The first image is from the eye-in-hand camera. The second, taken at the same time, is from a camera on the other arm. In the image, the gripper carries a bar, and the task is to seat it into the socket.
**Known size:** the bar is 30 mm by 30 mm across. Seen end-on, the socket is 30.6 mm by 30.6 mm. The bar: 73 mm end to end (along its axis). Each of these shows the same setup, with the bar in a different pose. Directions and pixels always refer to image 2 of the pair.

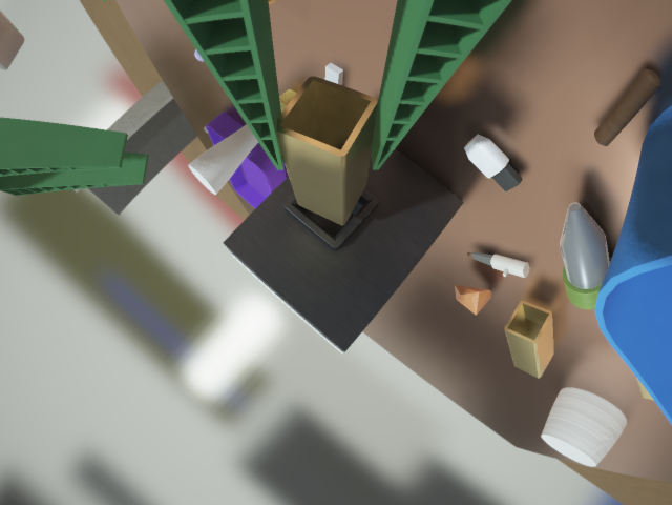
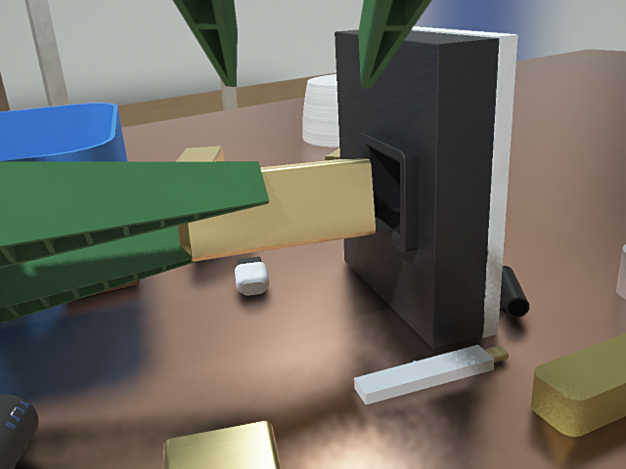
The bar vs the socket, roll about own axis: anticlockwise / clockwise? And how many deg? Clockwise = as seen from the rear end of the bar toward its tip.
Anticlockwise, 13°

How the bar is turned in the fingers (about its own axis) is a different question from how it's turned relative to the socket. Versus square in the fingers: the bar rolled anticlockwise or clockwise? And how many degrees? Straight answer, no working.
Clockwise, 28°

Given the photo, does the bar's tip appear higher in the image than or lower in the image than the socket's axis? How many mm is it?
0 mm

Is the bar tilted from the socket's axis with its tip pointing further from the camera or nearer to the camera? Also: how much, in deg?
Further, 3°

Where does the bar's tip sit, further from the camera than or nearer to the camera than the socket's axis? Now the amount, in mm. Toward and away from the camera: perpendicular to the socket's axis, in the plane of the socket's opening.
0 mm

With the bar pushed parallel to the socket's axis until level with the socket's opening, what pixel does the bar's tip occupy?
(381, 191)

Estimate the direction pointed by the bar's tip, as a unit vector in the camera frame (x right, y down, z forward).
[0.93, -0.14, 0.34]

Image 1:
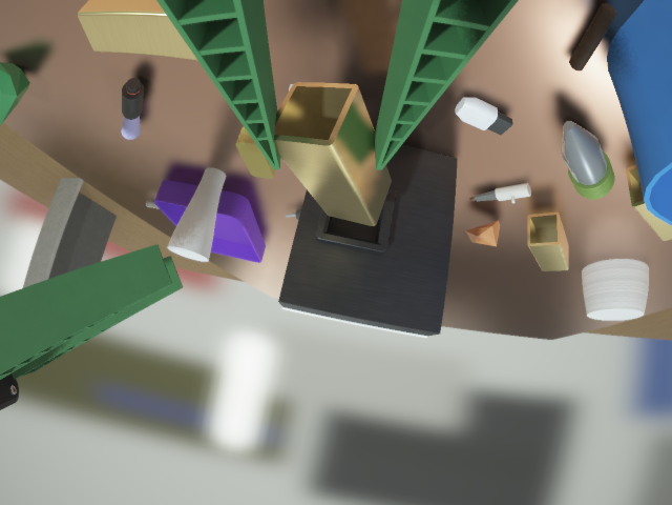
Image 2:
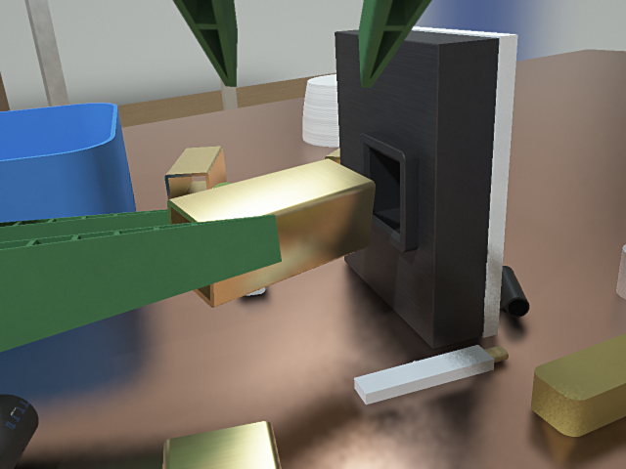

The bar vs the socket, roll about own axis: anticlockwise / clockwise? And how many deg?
Clockwise, 9°

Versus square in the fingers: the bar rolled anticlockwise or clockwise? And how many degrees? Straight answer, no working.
Clockwise, 23°

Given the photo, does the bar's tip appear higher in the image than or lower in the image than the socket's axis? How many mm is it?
Lower, 2 mm

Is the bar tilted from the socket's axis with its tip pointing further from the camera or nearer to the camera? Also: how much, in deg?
Further, 19°

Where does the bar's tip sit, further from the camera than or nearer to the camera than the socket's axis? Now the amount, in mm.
0 mm

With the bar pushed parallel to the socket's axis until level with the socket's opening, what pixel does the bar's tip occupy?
(382, 196)

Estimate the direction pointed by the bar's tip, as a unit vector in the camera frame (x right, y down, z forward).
[0.77, -0.27, 0.58]
